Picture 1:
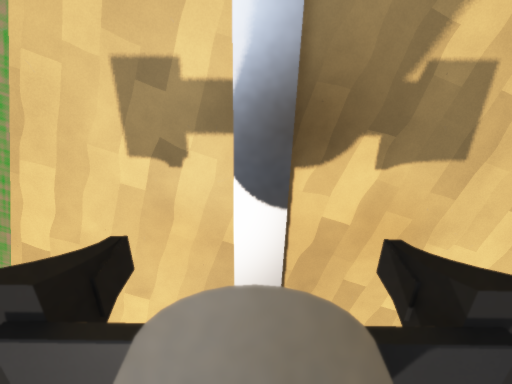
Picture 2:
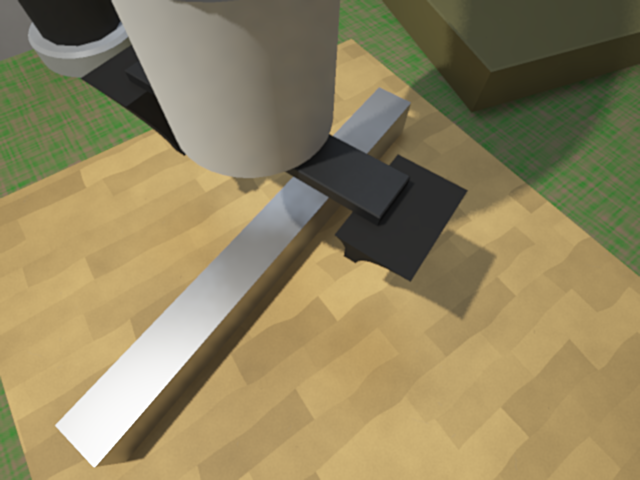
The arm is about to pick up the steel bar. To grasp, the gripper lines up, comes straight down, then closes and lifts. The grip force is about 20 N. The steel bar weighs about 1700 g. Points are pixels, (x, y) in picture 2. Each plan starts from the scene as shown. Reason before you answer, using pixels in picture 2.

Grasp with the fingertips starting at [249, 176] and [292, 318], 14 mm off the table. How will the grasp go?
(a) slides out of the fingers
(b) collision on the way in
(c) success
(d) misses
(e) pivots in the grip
Way in: clear.
The fingers overlap it by 15 mm from their tips.
They meet a corner or a slope.
That's too steep for friction to hold.
Answer: a

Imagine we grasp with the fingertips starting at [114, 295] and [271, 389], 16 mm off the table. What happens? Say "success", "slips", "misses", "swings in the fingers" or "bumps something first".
Way in: clear.
The fingers overlap it by 12 mm from their tips.
Width at the pads: 28 mm
Once gripped, the pads press on it about 5° from head-on.
Weight: about 1700 g
Center of mass: [276, 238], 76 mm horizontally from the middle of where it's gripped
That's more twist than the pads can resist.
Answer: swings in the fingers
